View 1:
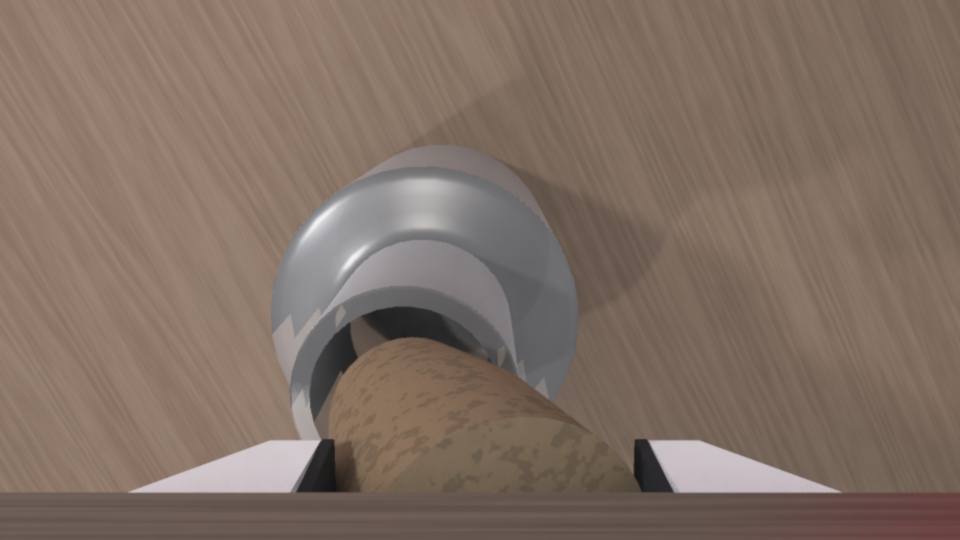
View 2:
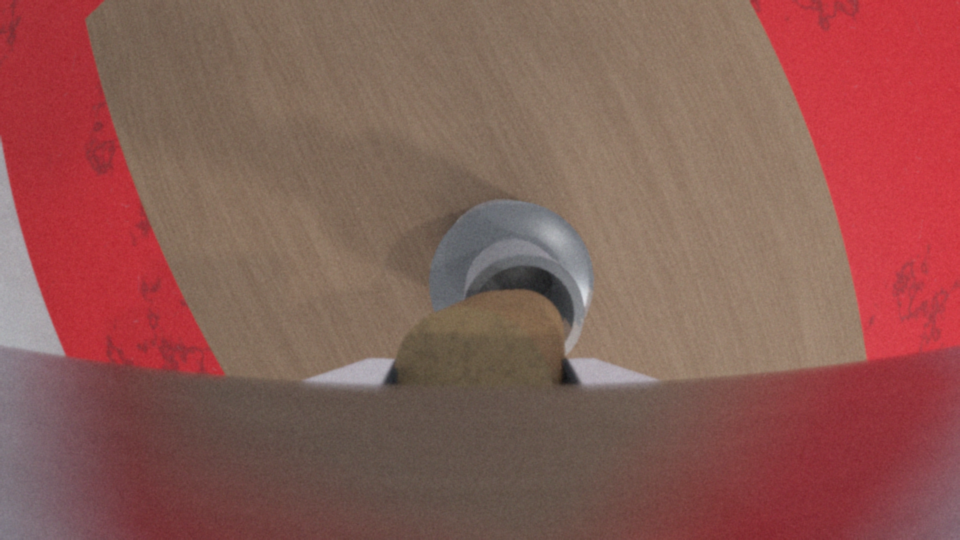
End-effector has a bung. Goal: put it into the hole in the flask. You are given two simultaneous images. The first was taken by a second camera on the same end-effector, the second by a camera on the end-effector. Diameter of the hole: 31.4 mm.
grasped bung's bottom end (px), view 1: (407, 412)
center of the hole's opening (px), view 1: (404, 399)
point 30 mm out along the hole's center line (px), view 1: (385, 475)
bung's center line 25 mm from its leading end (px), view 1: (452, 481)
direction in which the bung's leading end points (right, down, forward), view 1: [-0.30, -0.20, 0.93]
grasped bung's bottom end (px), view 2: (522, 330)
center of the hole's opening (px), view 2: (523, 316)
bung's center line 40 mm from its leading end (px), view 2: (478, 379)
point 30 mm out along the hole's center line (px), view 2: (534, 347)
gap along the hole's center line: 10.4 mm
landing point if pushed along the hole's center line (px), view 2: (519, 321)
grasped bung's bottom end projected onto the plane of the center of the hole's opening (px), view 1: (412, 390)

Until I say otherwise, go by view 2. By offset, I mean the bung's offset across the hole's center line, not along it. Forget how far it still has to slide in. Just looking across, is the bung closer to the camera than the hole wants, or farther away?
farther away

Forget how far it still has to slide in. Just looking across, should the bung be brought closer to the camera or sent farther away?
closer

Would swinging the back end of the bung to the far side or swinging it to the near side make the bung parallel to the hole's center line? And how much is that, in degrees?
far side, 7 degrees

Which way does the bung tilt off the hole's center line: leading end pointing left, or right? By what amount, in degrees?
right, 16 degrees

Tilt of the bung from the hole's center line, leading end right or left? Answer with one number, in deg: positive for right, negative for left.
16

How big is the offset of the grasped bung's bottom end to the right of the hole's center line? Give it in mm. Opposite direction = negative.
-1.7
